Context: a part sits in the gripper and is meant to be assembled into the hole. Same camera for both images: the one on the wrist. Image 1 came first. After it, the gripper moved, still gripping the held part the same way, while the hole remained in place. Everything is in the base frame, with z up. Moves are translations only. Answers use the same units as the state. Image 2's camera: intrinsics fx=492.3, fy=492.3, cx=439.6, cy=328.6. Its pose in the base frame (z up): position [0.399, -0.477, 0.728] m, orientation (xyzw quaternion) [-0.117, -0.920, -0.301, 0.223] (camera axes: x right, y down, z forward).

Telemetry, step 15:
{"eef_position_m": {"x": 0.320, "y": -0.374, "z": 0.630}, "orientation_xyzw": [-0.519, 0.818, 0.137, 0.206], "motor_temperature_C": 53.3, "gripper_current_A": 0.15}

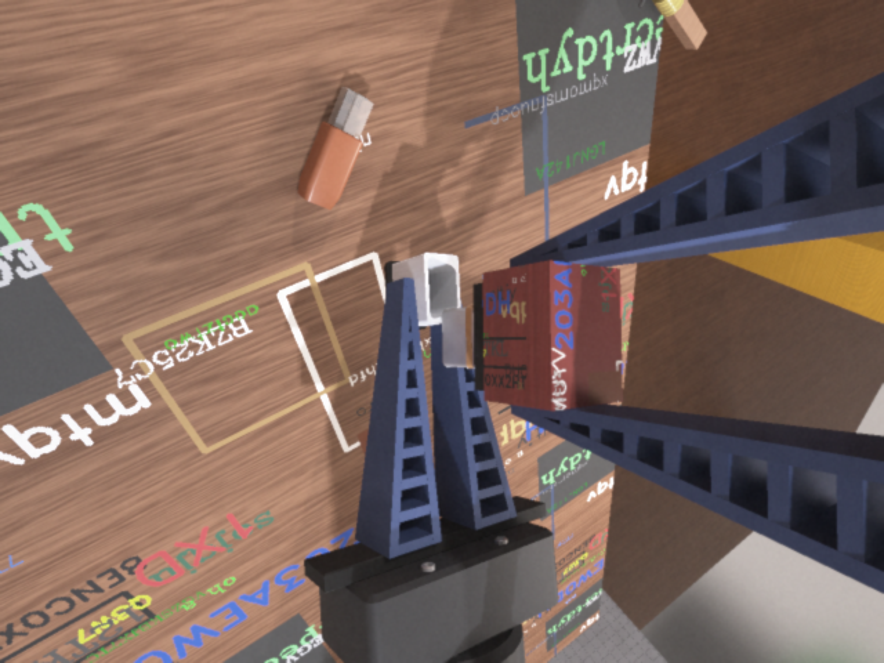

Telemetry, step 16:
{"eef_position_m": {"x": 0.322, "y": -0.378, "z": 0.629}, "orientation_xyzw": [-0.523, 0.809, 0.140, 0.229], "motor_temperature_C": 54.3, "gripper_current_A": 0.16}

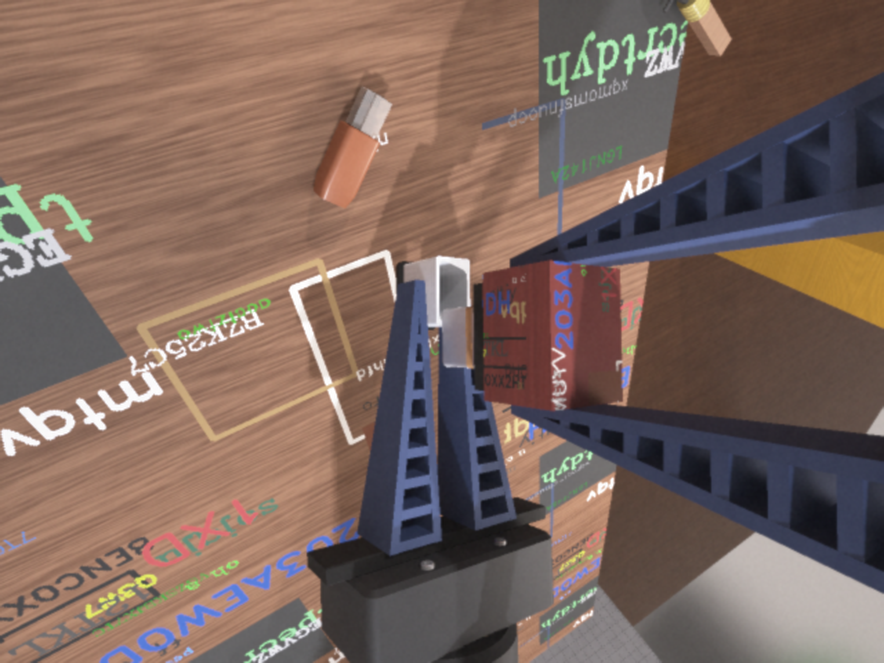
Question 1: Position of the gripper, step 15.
{"x": 0.320, "y": -0.374, "z": 0.630}
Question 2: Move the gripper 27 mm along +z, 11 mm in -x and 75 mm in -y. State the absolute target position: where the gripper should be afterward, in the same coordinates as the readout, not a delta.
{"x": 0.311, "y": -0.453, "z": 0.656}
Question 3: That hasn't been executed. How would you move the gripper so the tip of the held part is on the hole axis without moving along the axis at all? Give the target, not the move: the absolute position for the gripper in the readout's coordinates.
{"x": 0.316, "y": -0.392, "z": 0.620}
